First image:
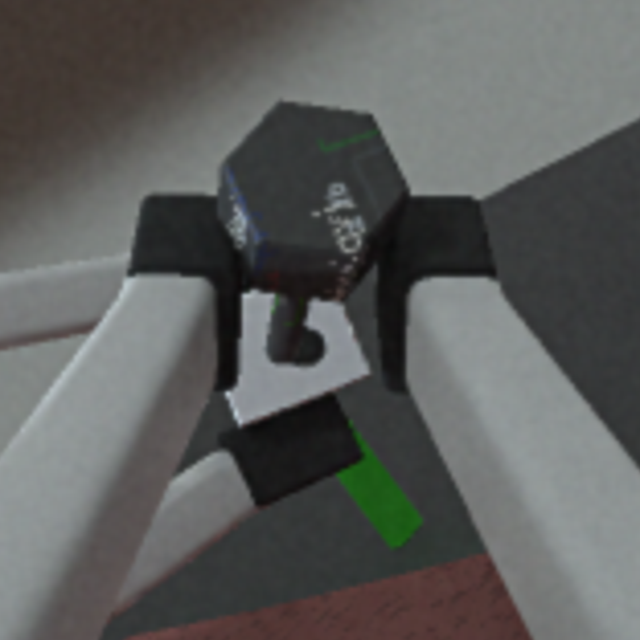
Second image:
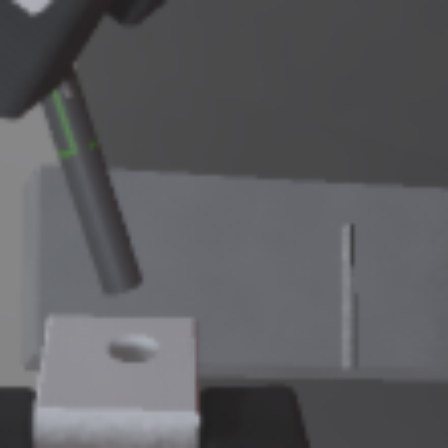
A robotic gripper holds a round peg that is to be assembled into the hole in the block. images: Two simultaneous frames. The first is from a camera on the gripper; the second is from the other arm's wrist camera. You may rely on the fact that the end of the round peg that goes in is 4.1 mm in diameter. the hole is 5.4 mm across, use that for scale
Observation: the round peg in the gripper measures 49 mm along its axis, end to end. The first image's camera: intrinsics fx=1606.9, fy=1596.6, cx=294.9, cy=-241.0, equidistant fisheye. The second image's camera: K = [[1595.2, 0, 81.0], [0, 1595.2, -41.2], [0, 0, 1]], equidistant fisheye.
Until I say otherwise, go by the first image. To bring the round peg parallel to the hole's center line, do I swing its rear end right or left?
Left
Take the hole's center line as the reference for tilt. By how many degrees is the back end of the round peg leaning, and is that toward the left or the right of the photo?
3.7°, toward the right.
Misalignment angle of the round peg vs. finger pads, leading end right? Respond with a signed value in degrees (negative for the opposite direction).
-3.5
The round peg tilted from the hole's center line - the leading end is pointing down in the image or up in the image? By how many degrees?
21.0 deg down
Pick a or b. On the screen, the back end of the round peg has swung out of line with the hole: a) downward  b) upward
b
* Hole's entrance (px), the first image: [304, 347]
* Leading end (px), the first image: [282, 349]
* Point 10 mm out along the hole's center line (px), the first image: [306, 349]
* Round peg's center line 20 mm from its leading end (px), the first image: [294, 290]
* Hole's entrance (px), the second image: [133, 348]
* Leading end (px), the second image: [123, 286]
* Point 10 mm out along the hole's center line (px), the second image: [134, 264]
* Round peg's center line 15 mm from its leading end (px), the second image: [76, 144]
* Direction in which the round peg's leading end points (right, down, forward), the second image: [0.30, 0.95, 0.10]
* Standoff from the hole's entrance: 9 mm
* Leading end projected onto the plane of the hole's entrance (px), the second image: [122, 362]
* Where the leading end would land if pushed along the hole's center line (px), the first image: [282, 348]
